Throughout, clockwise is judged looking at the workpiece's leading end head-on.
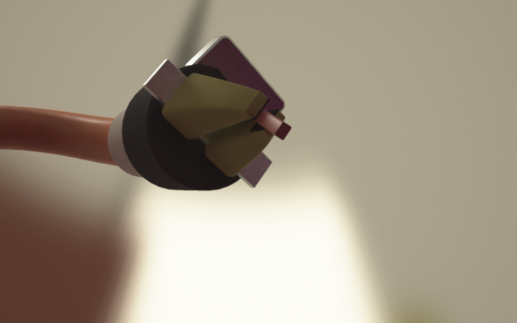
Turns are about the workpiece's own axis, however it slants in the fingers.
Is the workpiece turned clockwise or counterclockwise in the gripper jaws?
counterclockwise
